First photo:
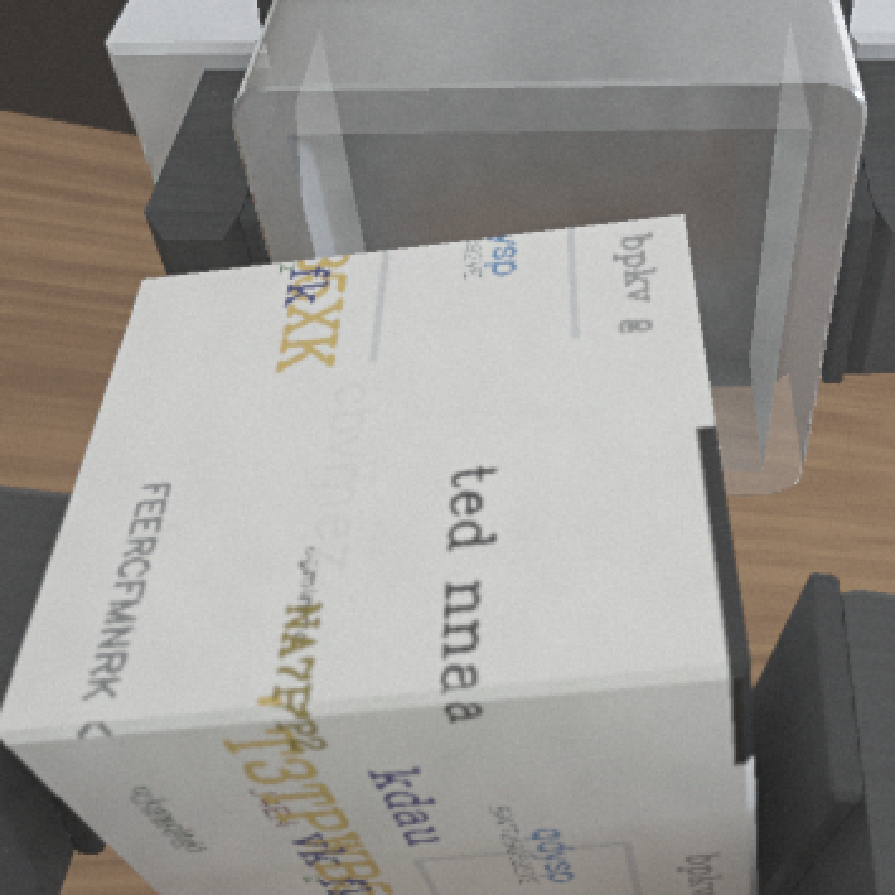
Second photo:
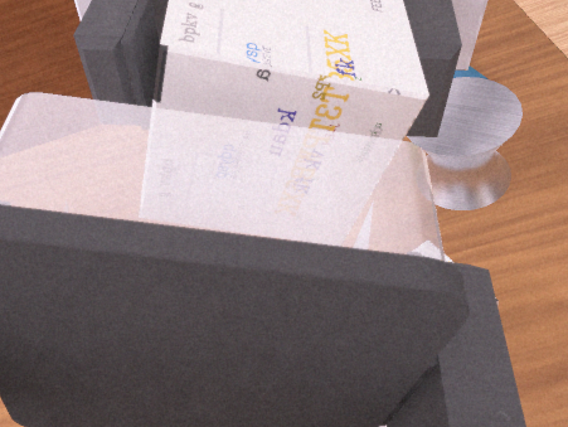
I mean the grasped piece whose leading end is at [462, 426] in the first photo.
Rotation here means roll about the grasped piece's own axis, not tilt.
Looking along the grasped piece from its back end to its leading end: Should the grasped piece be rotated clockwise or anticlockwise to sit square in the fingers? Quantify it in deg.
clockwise, 14.8°

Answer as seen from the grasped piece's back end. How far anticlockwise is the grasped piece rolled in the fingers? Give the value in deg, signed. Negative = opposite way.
14.8

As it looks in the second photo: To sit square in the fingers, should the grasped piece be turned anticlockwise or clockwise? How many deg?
anticlockwise, 14.8°

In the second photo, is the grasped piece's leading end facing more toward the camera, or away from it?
toward

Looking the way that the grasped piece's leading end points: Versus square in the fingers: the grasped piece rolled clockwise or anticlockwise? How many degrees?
anticlockwise, 14.8°
